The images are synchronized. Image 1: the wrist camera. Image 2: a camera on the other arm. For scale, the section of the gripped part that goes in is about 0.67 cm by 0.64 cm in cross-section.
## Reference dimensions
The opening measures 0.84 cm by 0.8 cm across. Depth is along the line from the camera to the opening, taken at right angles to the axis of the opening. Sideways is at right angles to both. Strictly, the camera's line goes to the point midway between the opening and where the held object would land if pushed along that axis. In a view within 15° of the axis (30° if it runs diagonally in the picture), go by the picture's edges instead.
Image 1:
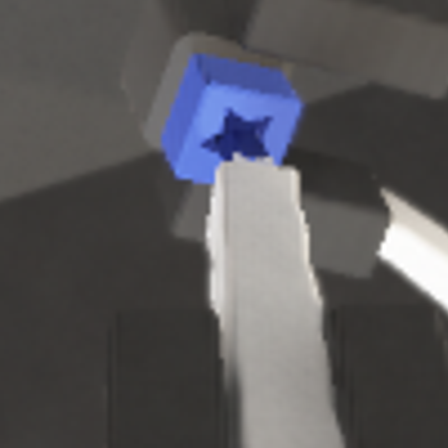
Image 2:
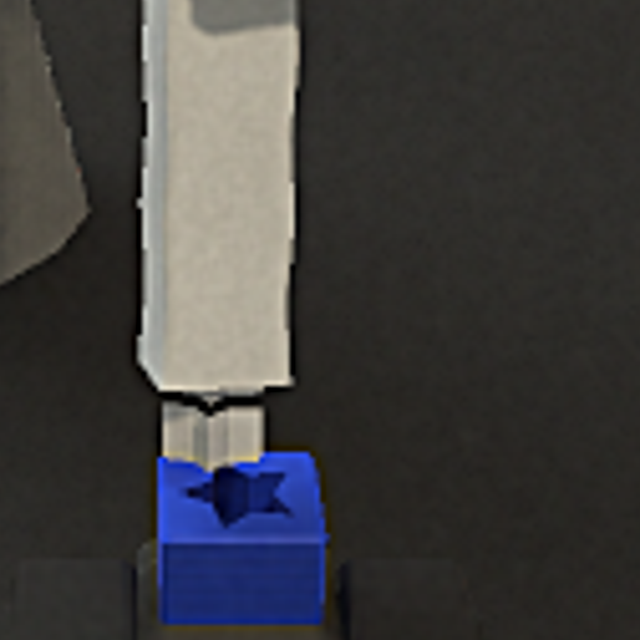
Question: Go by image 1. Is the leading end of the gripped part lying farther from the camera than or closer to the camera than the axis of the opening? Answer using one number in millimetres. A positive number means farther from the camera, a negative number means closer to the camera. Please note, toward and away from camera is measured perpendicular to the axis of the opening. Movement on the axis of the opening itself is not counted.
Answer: 2
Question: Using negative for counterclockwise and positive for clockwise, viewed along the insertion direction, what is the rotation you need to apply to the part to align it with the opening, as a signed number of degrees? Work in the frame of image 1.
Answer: +11°
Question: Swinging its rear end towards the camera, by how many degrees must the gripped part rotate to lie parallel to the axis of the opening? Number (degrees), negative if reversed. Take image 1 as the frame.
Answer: -9
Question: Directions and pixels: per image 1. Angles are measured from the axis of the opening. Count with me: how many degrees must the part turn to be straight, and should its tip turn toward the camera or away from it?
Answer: 9 degrees, toward the camera.
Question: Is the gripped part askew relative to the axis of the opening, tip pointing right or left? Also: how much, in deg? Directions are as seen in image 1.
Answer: Right, 9 degrees
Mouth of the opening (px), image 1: [239, 141]
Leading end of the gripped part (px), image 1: [248, 177]
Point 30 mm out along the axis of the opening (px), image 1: [324, 310]
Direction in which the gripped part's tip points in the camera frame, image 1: [0.00, -0.31, 0.95]
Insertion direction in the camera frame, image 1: [-0.21, -0.37, 0.90]
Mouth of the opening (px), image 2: [239, 493]
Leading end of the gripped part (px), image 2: [212, 455]
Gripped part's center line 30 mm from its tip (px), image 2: [219, 24]
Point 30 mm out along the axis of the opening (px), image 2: [249, 100]
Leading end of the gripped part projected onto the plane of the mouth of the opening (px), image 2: [211, 499]
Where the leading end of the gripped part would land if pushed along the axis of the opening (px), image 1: [239, 159]
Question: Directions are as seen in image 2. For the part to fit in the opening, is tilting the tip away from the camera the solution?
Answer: Yes
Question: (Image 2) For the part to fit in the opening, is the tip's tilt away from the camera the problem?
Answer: No
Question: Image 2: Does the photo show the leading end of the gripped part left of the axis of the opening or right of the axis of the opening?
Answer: Left
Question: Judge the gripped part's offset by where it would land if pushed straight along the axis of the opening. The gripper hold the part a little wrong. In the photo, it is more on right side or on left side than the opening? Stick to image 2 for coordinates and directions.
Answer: Left side
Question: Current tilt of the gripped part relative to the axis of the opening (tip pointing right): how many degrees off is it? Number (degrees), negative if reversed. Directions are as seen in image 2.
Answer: 0
